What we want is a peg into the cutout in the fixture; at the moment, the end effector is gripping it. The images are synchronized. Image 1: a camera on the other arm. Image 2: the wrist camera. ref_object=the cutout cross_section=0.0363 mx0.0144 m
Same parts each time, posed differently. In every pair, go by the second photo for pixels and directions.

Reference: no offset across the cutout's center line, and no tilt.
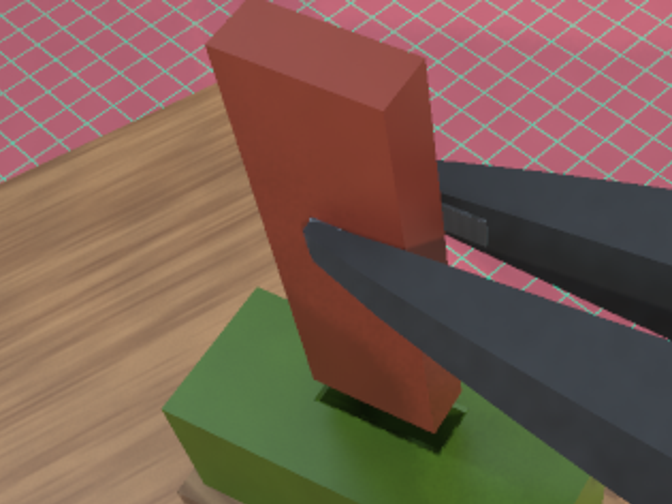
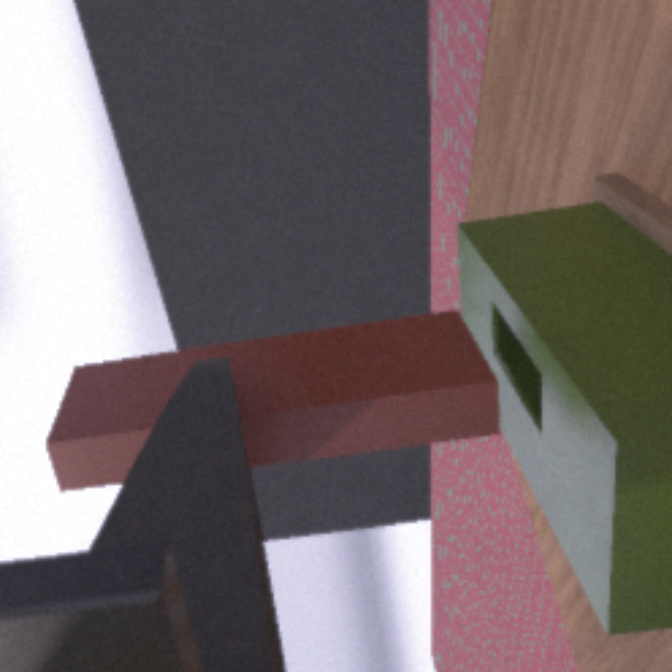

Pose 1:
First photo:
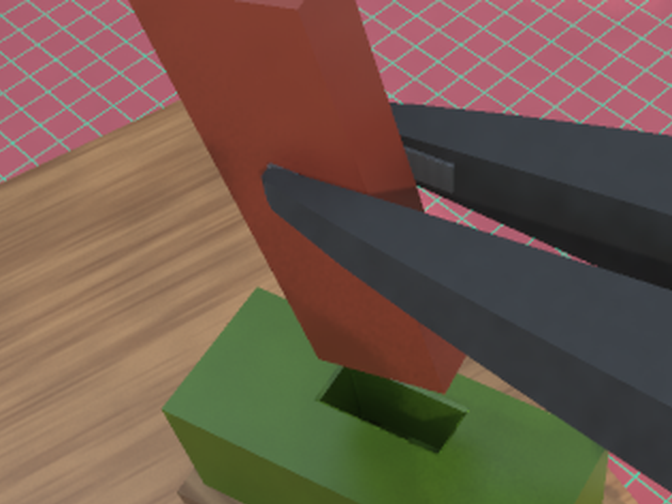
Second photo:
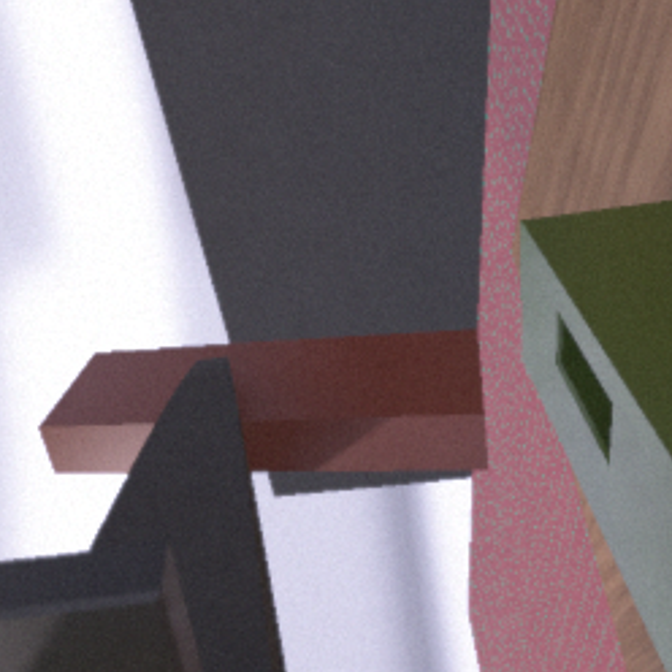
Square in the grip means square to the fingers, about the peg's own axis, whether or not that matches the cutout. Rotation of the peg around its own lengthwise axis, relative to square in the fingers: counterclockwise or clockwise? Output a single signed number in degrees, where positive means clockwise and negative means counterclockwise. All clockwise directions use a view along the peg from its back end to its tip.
0

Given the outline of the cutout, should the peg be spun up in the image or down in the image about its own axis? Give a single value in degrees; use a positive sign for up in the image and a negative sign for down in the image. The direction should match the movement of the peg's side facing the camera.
-4

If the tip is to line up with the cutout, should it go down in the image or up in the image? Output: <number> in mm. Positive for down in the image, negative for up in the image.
-0.4

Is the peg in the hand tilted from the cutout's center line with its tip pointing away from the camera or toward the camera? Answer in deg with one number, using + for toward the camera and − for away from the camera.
8

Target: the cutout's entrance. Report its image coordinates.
(581,382)

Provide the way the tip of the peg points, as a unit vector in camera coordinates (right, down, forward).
[0.96, -0.07, -0.28]

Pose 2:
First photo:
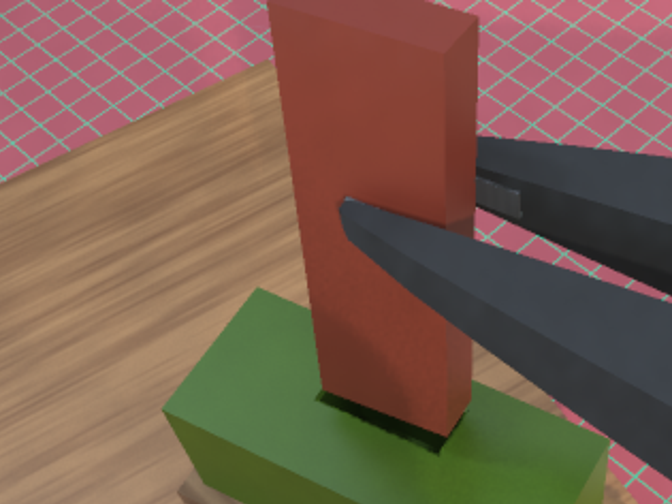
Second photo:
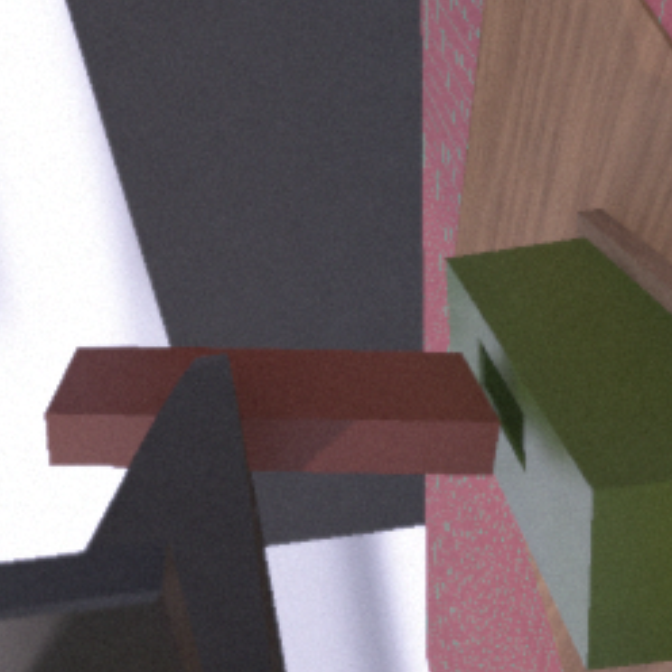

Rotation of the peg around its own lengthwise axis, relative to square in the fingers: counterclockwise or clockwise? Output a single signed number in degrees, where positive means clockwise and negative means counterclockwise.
-3

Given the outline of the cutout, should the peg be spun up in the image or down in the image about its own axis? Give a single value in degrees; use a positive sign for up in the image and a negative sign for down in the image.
-3

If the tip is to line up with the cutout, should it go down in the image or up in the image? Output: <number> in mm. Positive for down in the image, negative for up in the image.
-1.6

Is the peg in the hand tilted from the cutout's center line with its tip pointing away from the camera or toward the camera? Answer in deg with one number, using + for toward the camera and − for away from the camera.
-5

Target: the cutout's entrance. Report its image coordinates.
(499,399)

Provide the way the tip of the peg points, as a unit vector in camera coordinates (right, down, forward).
[1.00, 0.02, -0.01]

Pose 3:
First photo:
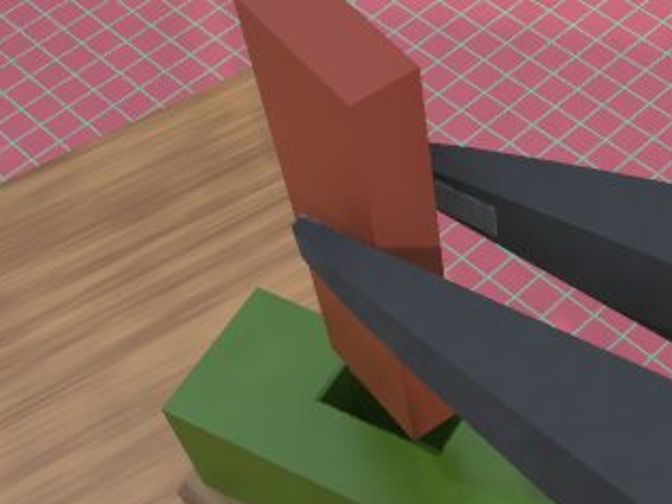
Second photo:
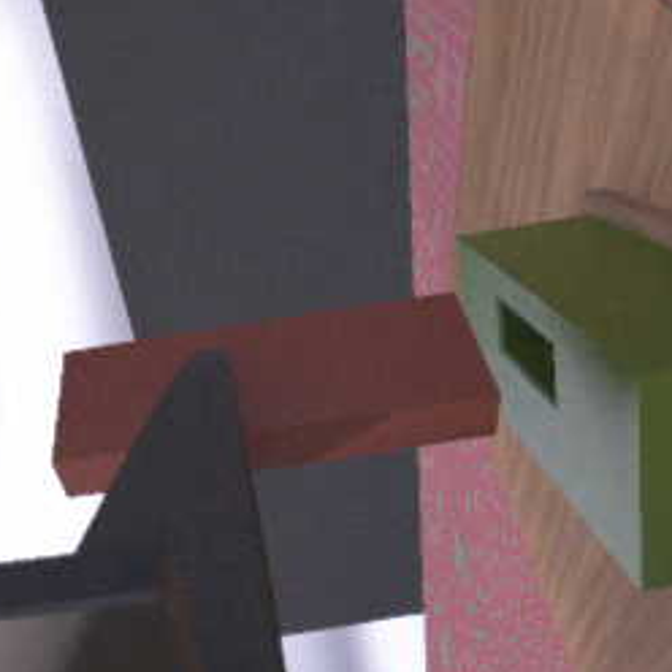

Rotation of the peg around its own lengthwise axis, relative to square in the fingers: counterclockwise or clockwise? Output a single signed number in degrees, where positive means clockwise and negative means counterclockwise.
16

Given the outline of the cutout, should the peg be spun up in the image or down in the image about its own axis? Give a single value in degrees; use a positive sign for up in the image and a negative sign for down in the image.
24

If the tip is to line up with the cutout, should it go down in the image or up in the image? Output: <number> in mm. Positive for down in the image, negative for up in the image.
-0.8

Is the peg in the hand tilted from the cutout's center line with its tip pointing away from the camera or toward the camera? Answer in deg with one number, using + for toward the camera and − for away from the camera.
0

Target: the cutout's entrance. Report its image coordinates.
(523,348)

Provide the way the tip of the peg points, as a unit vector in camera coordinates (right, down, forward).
[0.99, -0.15, -0.02]

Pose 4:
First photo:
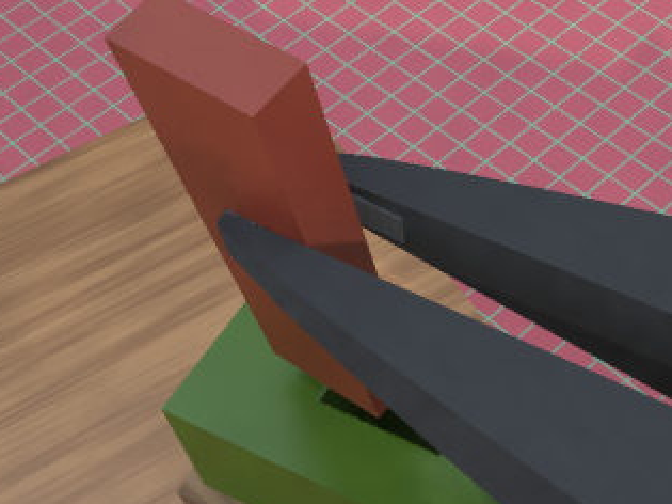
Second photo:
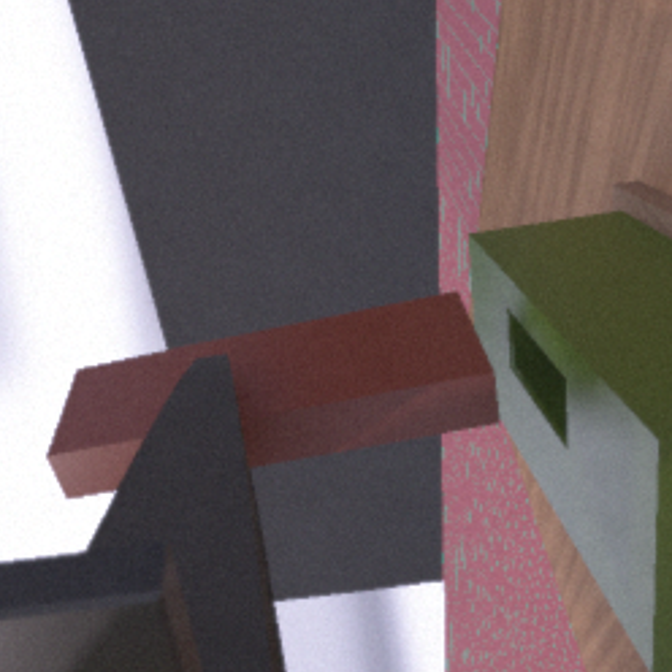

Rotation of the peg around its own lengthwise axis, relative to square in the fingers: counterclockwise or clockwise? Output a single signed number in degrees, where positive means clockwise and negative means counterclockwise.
4

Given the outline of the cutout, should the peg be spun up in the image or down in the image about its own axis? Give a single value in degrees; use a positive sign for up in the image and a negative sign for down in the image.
9

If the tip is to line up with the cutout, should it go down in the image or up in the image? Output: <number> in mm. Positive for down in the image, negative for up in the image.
6.3

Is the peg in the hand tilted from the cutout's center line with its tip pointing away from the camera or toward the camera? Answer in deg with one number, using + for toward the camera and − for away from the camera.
4

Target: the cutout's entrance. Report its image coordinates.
(534,372)

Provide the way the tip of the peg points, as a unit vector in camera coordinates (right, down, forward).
[0.97, -0.20, -0.13]
